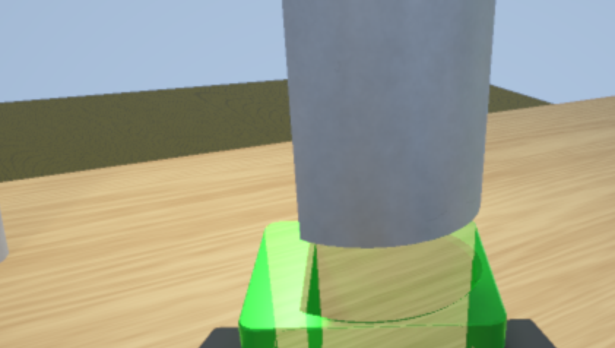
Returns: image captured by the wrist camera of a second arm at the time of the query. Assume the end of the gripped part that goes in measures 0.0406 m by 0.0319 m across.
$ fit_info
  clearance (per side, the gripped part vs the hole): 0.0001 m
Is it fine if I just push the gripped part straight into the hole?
Yes. It's lined up and straight, so guide it straight in.
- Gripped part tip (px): [369, 201]
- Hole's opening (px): [370, 264]
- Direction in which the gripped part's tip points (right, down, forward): [0.02, 0.84, 0.54]
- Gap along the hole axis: 13 mm
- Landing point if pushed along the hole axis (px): [370, 264]
